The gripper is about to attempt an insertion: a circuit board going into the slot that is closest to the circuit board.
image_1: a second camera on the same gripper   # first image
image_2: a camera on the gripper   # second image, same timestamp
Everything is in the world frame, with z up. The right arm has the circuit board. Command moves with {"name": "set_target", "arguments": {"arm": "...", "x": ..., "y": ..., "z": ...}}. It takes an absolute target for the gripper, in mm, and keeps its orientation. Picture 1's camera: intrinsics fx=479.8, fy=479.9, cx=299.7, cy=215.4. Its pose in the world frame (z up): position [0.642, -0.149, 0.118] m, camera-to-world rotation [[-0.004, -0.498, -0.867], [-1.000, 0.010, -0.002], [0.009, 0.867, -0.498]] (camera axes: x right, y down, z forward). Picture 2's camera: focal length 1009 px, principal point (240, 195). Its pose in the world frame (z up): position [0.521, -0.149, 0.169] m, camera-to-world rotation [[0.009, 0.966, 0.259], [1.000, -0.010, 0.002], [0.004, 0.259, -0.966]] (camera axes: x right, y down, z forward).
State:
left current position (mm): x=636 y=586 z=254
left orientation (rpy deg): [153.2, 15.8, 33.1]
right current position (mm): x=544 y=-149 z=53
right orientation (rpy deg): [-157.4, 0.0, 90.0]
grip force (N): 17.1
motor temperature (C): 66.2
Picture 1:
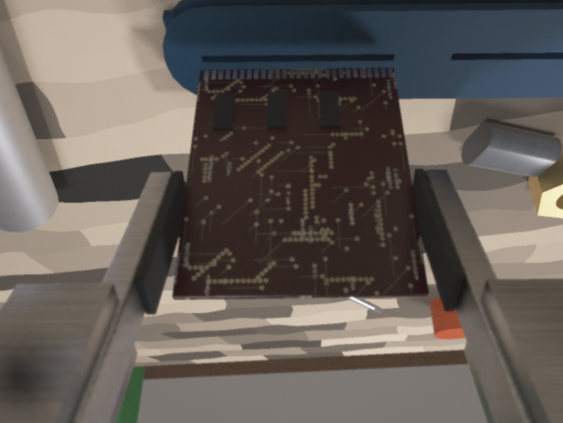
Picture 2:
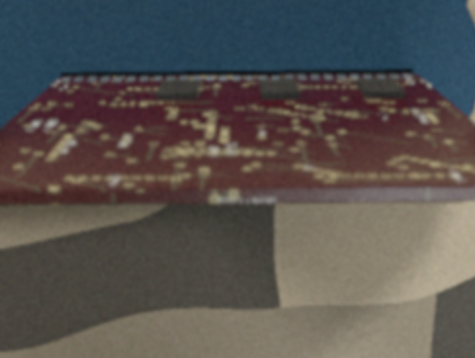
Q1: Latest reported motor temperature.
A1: 66.2 C
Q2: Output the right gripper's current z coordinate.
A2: 53
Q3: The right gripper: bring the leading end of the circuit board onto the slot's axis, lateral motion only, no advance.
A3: {"name": "set_target", "arguments": {"arm": "right", "x": 544, "y": -149, "z": 53}}
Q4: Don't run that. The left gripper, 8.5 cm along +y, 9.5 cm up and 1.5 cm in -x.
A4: {"name": "set_target", "arguments": {"arm": "left", "x": 621, "y": 671, "z": 349}}
